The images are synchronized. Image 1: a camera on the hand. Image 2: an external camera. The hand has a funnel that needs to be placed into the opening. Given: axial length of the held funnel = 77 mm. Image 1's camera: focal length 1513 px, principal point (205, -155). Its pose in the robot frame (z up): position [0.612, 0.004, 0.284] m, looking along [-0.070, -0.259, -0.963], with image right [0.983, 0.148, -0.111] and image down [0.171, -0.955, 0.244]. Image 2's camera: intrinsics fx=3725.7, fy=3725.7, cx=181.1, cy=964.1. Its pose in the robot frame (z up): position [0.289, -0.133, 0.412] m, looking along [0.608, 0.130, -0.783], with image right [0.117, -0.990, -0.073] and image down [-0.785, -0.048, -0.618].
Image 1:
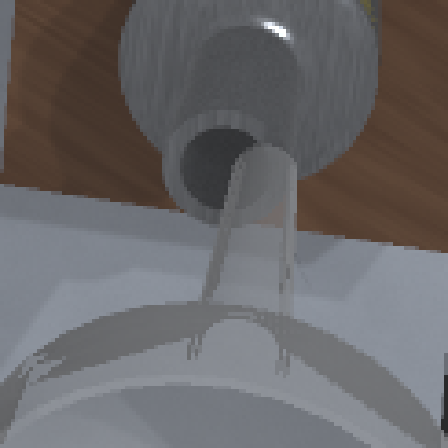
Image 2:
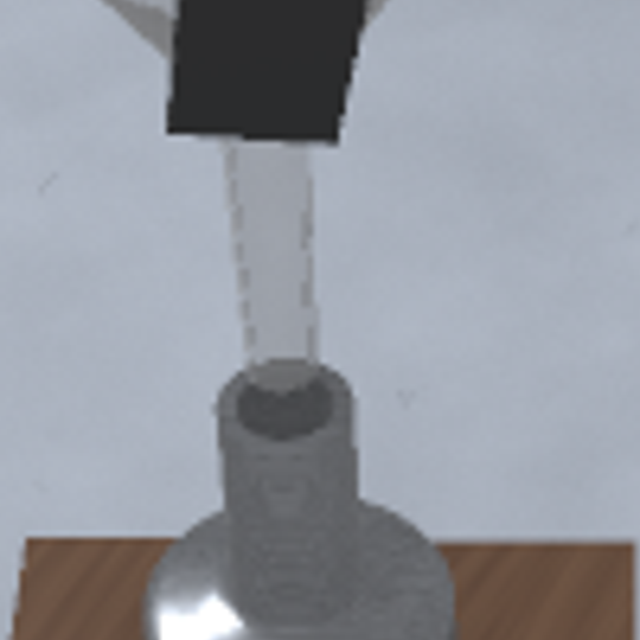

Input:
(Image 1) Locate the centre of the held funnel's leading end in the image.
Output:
(265, 175)

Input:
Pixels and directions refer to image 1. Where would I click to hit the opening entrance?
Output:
(225, 169)

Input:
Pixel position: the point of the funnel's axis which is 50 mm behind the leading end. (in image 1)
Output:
(229, 415)

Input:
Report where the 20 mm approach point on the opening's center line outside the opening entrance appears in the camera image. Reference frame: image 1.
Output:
(208, 247)

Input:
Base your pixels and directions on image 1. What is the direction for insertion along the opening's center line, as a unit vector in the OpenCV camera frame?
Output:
[0.11, -0.24, 0.96]

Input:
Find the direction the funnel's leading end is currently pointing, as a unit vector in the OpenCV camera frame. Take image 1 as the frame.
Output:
[0.11, -0.24, 0.96]

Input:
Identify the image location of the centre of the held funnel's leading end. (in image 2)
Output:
(281, 368)

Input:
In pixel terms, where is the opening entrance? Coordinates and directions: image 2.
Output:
(285, 405)

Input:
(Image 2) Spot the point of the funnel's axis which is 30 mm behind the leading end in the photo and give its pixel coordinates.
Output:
(268, 167)

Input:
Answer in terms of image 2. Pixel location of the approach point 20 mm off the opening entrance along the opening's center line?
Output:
(276, 275)

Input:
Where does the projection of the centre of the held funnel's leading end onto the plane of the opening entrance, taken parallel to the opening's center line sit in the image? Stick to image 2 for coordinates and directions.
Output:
(282, 375)

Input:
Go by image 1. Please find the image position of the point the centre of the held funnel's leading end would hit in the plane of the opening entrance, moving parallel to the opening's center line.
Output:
(266, 170)

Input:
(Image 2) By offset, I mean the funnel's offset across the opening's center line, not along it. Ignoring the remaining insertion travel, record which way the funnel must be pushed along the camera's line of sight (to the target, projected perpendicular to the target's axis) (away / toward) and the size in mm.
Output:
Toward, 5.2 mm

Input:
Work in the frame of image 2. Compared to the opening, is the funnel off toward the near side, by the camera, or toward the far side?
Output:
Toward the far side, 5.2 mm.

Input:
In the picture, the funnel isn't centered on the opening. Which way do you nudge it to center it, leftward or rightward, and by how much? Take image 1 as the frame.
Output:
Leftward, 5.1 mm

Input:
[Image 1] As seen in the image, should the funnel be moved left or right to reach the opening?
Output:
Left
